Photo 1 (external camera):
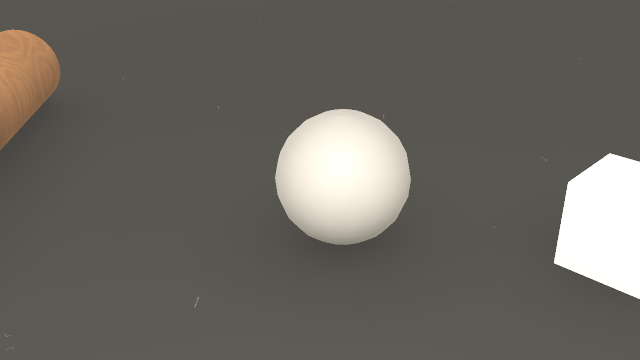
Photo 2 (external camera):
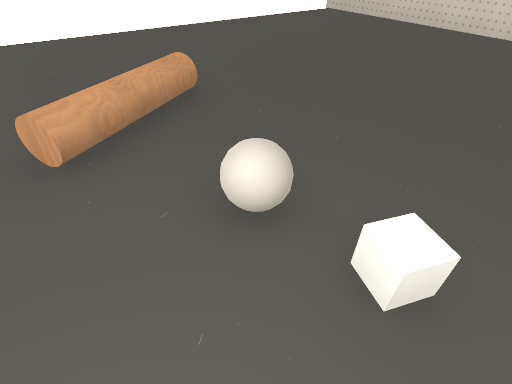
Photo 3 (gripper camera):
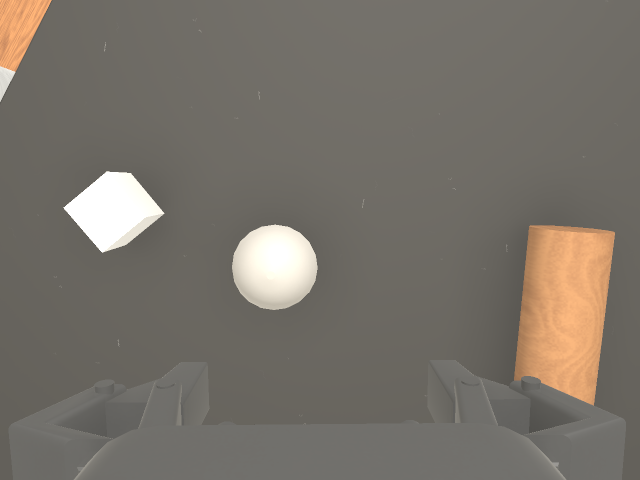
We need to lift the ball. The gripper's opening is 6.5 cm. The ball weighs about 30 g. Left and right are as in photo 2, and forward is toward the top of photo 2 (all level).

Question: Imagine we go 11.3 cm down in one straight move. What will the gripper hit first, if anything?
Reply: The ball
